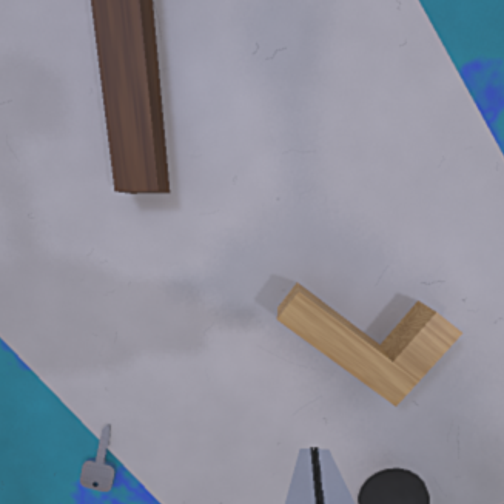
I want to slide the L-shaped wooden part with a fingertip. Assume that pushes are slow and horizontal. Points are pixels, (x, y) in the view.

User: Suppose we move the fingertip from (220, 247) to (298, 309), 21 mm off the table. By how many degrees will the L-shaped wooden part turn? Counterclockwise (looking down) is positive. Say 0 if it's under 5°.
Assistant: 0
